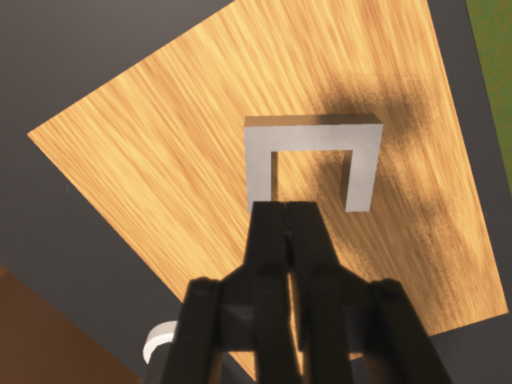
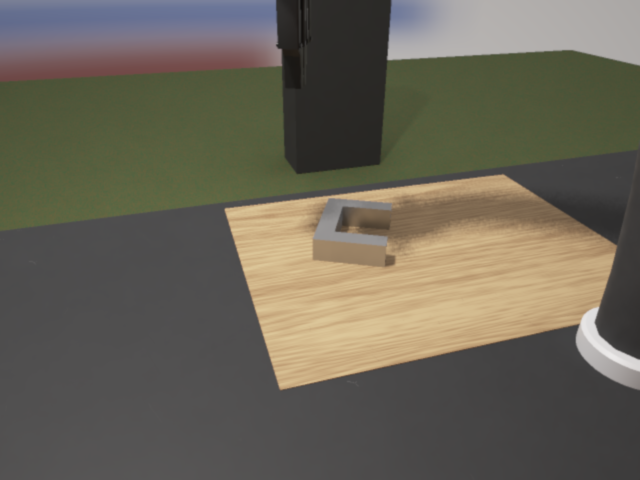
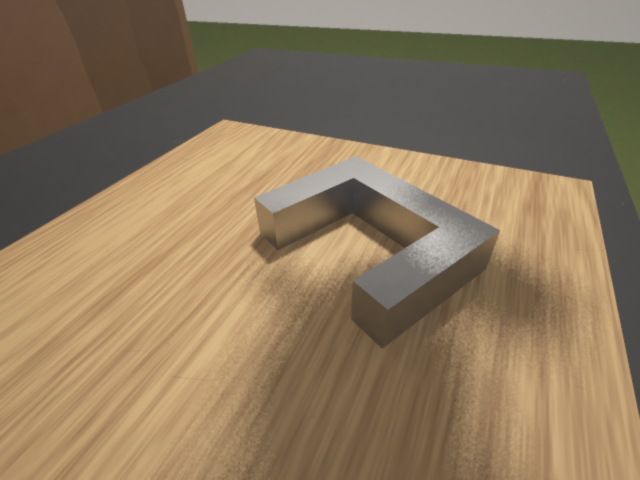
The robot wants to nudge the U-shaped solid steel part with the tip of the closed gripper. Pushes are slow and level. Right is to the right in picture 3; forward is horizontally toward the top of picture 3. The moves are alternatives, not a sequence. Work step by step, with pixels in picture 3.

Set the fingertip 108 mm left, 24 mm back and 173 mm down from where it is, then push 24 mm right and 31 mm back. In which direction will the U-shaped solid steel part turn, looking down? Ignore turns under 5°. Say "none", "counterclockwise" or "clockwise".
Center of mass: (377, 226)
Path: (241, 197) to (272, 225)
Looking along the push, its line passes 47 mm right of the center of mass.
Pushing on the right turns it counterclockwise.
Answer: counterclockwise

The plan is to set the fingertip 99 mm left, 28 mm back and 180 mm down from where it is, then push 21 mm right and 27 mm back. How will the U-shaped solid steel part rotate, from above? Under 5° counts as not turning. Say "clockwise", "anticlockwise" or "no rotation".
Center of mass: (377, 226)
Path: (255, 209) to (283, 233)
Looking along the push, its line passes 42 mm right of the center of mass.
Pushing on the right turns it counterclockwise.
Answer: anticlockwise

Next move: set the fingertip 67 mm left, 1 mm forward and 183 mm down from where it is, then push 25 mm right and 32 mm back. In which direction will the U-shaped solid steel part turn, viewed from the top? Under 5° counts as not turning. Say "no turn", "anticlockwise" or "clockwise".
Center of mass: (377, 226)
Path: (304, 188) to (340, 214)
The line of the push goes through the center of mass.
That leaves almost no lever to turn it.
Answer: no turn

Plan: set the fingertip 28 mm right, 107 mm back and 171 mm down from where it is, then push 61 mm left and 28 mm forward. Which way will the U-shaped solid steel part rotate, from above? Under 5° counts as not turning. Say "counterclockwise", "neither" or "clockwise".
Center of mass: (377, 226)
Path: (497, 284) to (362, 248)
Looking along the push, its line passes 24 mm left of the center of mass.
Pushing on the left turns it clockwise.
Answer: clockwise

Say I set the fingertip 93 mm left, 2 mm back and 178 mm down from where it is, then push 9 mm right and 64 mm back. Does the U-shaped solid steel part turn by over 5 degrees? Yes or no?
Center of mass: (377, 226)
Path: (268, 186) to (272, 244)
Looking along the push, its line passes 62 mm right of the center of mass.
Pushing on the right turns it counterclockwise.
Answer: Yes
